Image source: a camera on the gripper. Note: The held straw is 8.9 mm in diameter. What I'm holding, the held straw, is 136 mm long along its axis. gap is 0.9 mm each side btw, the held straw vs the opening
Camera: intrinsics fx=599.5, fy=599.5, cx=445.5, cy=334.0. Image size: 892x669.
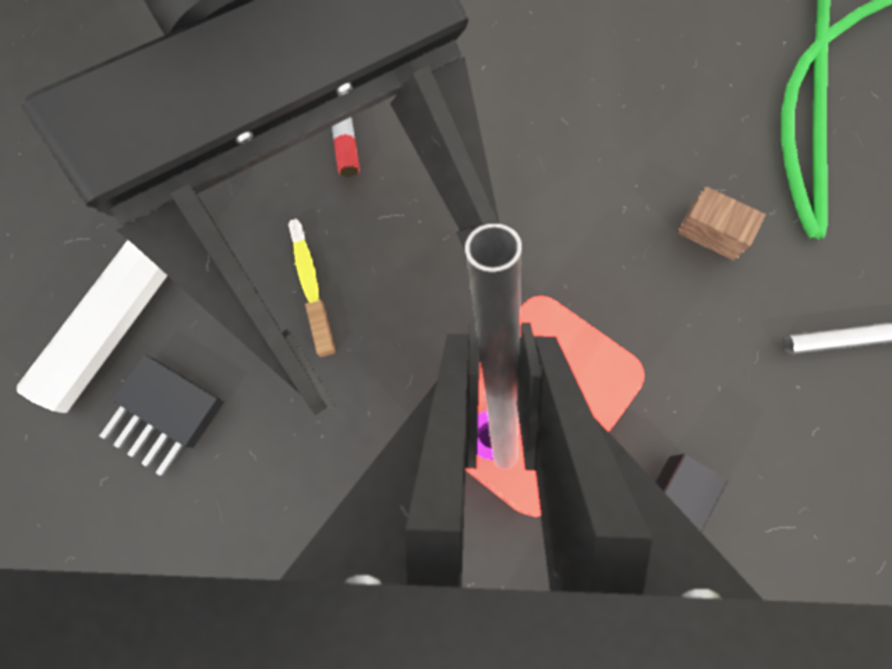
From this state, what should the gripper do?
Tilt the held straw's back end 4° right and 10° toward the bottom of the picture, pivoting on its lower end. Move the held straw 4.3 mm left and 9.3 mm toward the top of the picture. Then slide it straight in.
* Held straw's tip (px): (505, 457)
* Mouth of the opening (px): (491, 434)
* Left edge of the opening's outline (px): (477, 434)
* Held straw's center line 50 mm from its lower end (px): (502, 414)
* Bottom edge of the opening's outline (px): (492, 448)
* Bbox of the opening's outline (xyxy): [477, 420, 505, 448]
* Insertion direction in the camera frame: [0.04, 0.26, 0.96]
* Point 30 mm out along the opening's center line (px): (495, 425)
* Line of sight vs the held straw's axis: 14°
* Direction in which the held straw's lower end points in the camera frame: [0.10, 0.43, 0.90]
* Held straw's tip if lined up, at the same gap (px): (492, 431)
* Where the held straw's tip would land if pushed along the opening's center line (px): (503, 459)
